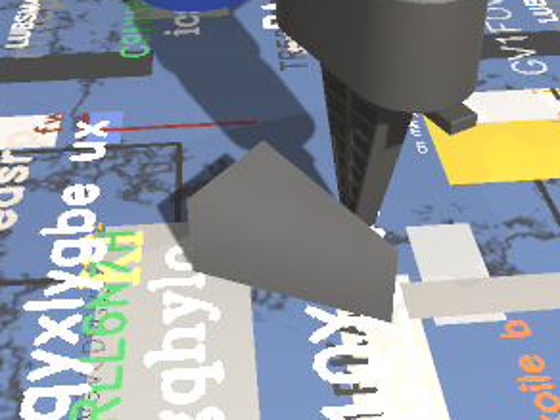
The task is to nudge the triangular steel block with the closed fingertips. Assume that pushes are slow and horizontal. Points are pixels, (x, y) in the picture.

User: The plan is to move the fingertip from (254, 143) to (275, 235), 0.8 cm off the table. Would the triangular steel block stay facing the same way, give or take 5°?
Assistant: Yes
